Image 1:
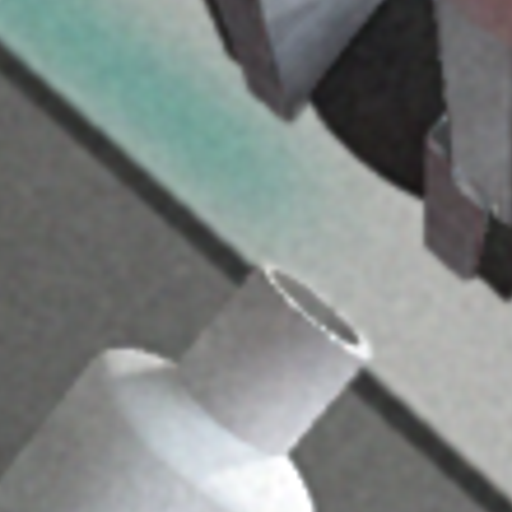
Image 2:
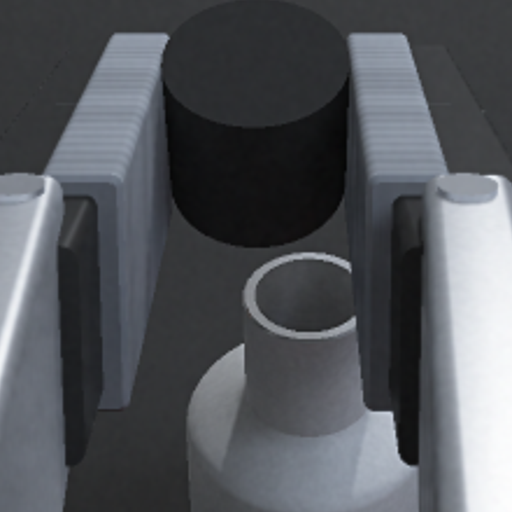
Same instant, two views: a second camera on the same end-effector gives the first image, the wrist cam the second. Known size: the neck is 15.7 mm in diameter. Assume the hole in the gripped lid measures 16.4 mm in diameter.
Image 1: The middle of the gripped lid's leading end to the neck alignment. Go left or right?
right

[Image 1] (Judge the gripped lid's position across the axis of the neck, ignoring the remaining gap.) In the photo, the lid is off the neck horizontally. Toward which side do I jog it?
The right side

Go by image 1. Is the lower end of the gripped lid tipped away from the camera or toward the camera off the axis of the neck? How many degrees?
away, 11 deg

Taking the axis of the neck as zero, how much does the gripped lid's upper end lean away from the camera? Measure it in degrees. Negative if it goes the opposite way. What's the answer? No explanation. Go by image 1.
-11

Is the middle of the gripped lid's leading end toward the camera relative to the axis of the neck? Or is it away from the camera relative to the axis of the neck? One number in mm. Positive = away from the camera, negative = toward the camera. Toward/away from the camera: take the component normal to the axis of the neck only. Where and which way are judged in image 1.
-1.2

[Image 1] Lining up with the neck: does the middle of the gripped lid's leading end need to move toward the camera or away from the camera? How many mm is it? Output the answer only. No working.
away, 1.2 mm
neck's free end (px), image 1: [316, 307]
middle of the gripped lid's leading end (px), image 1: [381, 147]
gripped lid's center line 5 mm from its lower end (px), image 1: [410, 112]
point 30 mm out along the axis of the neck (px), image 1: [498, 97]
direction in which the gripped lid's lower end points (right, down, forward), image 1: [-0.61, 0.66, 0.44]
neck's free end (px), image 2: [308, 294]
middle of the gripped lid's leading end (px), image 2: [258, 181]
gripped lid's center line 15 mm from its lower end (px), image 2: [256, 81]
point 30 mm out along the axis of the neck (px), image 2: [308, 77]
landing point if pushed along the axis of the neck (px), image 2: [261, 307]
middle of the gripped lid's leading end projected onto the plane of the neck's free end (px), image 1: [273, 274]
